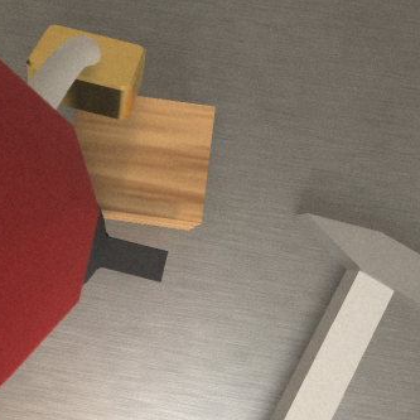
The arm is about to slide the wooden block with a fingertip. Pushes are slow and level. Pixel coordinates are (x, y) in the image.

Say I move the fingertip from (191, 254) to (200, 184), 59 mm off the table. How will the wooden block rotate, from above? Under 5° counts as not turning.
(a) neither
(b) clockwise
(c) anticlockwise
c
